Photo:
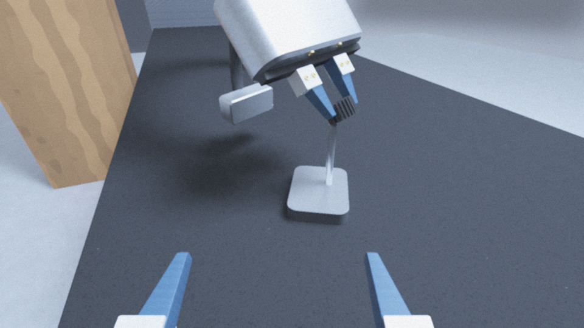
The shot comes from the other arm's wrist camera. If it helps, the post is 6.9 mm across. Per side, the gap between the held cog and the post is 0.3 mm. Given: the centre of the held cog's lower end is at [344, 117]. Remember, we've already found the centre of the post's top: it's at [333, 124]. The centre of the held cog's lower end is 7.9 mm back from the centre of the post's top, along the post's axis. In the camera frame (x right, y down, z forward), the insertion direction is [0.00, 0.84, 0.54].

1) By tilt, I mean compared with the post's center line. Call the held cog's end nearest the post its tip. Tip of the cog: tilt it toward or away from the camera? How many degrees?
Away, 16°

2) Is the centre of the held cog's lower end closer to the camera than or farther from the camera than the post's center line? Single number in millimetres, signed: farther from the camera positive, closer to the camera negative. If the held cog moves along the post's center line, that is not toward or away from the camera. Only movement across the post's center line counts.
-1.5

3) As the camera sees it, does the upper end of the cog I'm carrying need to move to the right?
Yes

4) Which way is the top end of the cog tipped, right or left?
It's tipped left.

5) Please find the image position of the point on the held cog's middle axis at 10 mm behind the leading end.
[339, 106]

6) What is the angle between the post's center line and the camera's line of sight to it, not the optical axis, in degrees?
65

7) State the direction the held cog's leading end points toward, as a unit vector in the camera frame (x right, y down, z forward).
[0.47, 0.87, 0.16]

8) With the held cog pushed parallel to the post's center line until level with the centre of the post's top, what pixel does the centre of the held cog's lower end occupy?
[343, 126]

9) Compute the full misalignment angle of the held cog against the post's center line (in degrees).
35
